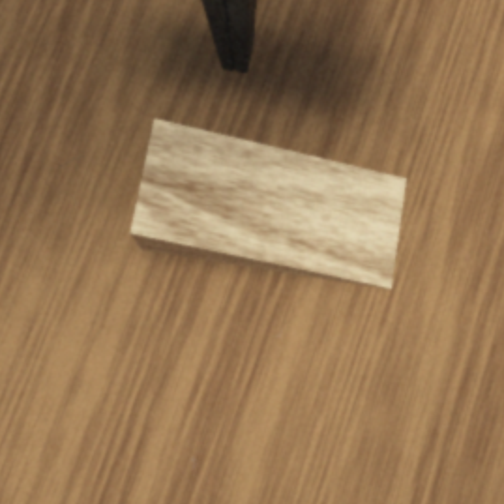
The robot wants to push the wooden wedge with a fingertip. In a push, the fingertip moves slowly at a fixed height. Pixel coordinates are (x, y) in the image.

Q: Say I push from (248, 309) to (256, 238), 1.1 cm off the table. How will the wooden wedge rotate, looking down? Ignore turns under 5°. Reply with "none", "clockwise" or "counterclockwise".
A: counterclockwise
